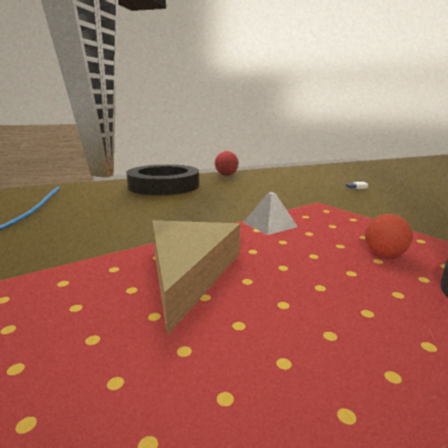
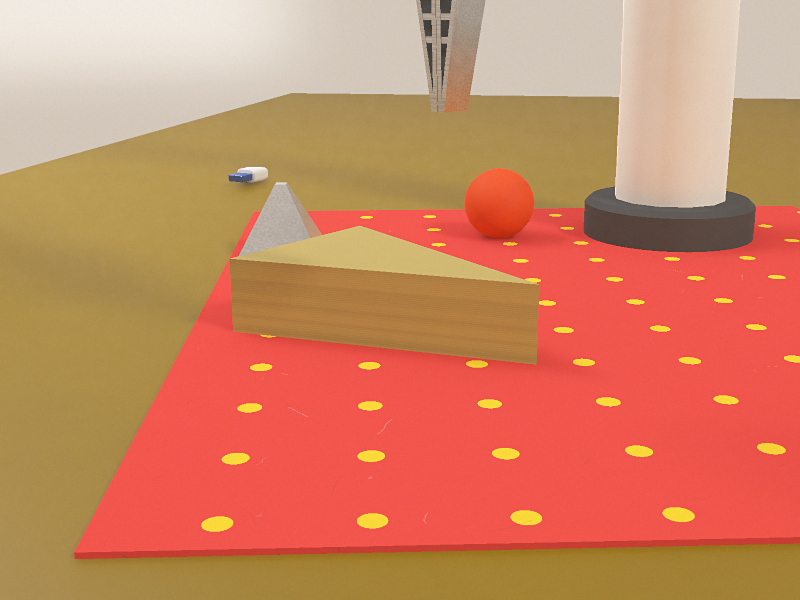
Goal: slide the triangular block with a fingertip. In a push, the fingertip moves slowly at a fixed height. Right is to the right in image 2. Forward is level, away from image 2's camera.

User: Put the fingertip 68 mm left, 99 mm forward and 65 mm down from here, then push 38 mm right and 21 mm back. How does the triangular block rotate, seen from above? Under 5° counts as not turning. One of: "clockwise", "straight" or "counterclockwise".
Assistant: clockwise
